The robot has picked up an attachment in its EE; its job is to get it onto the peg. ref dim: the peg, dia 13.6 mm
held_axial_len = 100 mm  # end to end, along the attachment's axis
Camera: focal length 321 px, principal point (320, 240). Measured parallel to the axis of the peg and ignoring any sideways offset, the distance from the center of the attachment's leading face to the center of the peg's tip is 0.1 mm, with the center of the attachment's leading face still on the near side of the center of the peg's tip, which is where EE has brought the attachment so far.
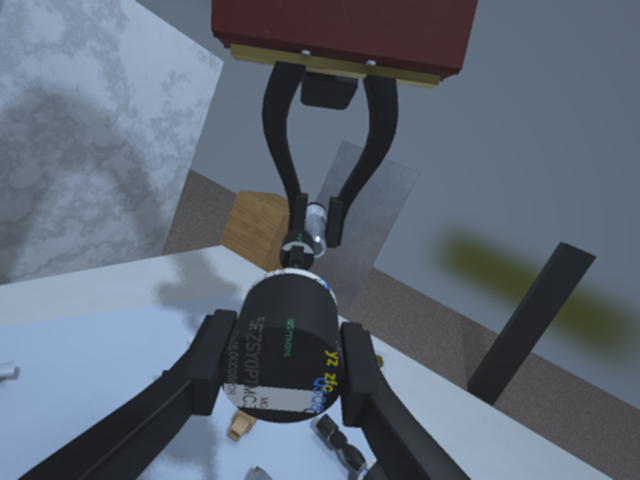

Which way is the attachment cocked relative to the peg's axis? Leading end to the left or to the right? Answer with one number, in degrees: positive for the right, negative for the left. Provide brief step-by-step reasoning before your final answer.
Leading end at (298, 243)
50 mm back along its center line: (293, 288)
If it were straight, that would be at (293, 288)
The difference has a component of 0.0 px to the right
At about 2.33 px/mm, that's 0.0 / 2.33 = 0.0 mm
Its rear end leans asin(0.0 / 50) = 0° that way
=> 0

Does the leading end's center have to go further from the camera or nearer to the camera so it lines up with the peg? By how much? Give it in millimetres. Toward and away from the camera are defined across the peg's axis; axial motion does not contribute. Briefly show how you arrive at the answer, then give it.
Leading end at (298, 243), peg at (314, 248)
Gap along the axis ≈ 0.1 mm
Pushed straight on, it lands at (298, 243)
Its miss has a component of 3.9 px nearer to the camera
Scale that way ≈ 1.6 px/mm
Offset = 3.9 / 1.6 = 2.4 mm
=> further, 2.4 mm
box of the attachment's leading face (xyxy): [282, 228, 314, 258]
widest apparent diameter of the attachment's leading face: 32 px
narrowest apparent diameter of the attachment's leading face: 29 px
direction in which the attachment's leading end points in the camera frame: [-0.02, -0.37, 0.93]
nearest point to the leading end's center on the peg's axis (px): (314, 248)
